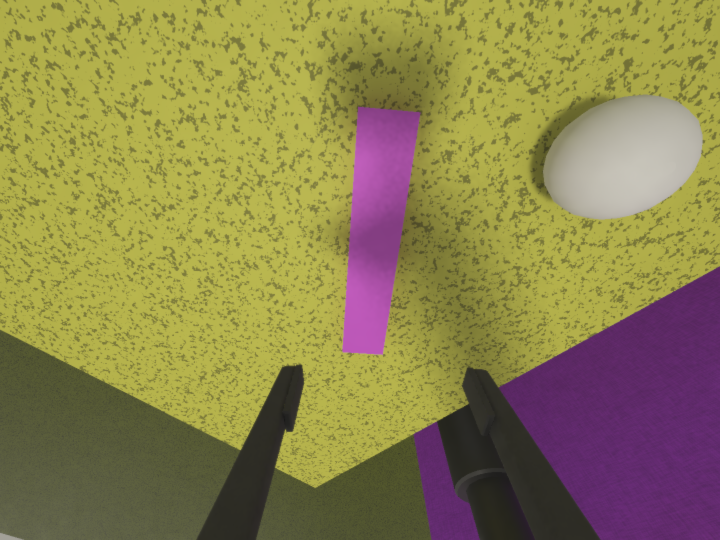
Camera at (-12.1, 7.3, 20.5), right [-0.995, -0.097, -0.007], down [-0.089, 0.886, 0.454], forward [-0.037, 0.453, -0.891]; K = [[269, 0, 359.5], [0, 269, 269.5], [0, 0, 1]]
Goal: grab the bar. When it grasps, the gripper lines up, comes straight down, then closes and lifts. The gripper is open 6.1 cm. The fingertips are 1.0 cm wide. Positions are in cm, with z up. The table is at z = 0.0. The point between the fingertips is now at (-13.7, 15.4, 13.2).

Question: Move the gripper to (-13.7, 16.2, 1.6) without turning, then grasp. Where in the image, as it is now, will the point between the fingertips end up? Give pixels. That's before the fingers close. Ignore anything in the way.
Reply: (372, 262)

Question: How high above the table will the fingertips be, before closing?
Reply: 1.6 cm

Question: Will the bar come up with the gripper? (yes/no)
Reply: no
